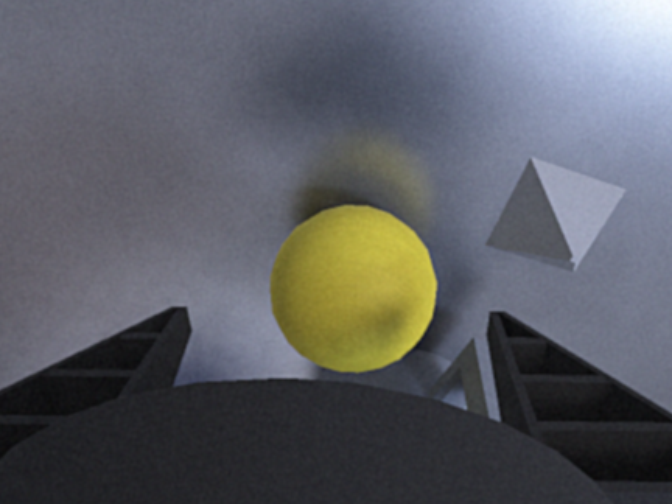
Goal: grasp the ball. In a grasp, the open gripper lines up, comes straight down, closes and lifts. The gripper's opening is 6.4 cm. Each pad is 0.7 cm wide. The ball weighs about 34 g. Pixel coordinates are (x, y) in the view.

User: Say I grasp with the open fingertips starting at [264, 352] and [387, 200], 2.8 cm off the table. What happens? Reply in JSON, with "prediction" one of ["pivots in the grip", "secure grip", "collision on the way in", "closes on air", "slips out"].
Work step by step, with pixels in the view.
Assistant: Way in: clear.
The fingers overlap it by 1.9 cm from their tips.
Width at the pads: 4.4 cm
Once gripped, the pads press on it about 20° from head-on.
Weight: about 34 g
Center of mass: [353, 288], 1.0 cm horizontally from the middle of where it's gripped
The pads can hold that.
Answer: {"prediction": "secure grip"}
